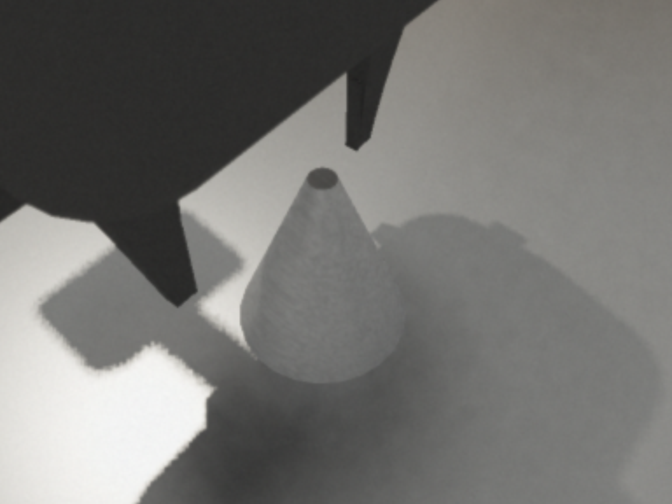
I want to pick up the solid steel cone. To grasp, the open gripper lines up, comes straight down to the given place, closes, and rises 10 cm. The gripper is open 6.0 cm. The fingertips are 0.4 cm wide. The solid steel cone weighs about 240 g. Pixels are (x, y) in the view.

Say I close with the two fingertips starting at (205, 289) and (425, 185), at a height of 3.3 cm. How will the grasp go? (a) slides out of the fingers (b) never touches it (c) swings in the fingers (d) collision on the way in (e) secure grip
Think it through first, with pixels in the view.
Way in: clear.
The fingers overlap it by 1.7 cm from their tips.
Width at the pads: 1.8 cm
Once gripped, the pads press on it about 20° from head-on.
Weight: about 240 g
Center of mass: (322, 277), 0.1 cm horizontally from the middle of where it's gripped
The pads can hold that.
Answer: e
